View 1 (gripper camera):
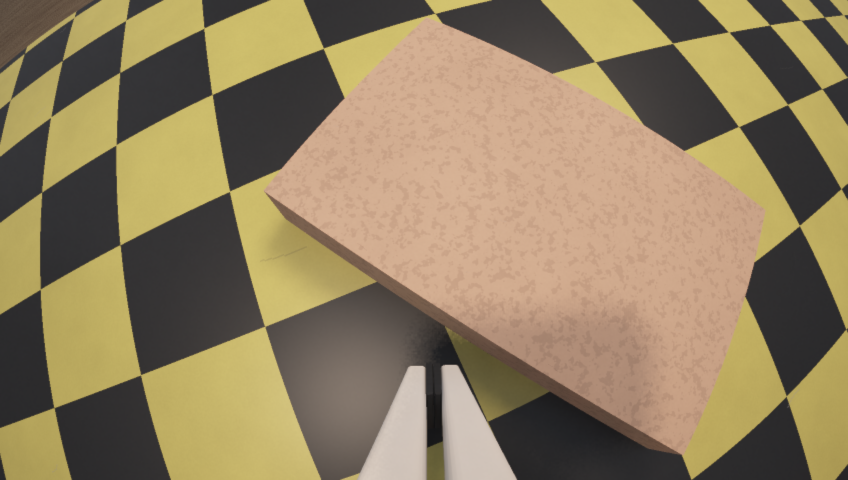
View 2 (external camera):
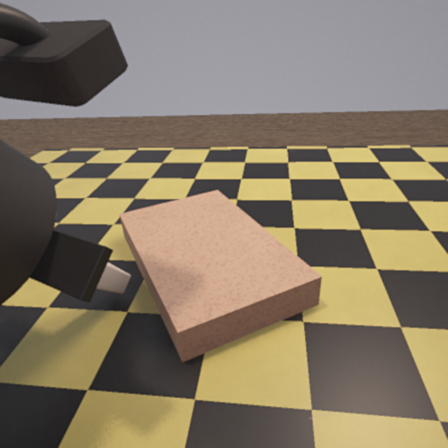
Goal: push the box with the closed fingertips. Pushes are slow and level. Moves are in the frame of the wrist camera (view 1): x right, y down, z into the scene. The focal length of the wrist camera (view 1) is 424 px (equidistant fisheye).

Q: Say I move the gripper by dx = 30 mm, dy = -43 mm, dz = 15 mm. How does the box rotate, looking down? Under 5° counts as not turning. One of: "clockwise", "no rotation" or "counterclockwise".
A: no rotation

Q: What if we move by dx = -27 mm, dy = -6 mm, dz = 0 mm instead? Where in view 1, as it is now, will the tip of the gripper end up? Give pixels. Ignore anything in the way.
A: [346, 362]
